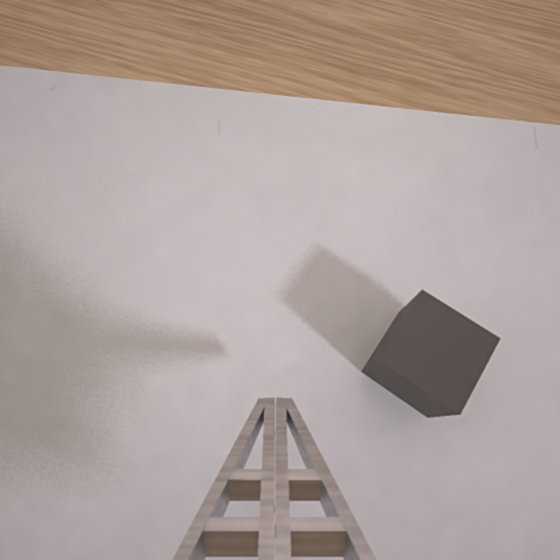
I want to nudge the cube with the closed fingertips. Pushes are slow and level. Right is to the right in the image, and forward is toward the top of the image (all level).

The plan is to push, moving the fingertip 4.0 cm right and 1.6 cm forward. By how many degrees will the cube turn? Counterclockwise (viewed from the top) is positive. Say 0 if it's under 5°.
-29

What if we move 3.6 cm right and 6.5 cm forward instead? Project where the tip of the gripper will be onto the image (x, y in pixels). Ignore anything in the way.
(395, 182)

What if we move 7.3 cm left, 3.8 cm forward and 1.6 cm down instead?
(44, 281)

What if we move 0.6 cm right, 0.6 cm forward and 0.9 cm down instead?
(298, 382)
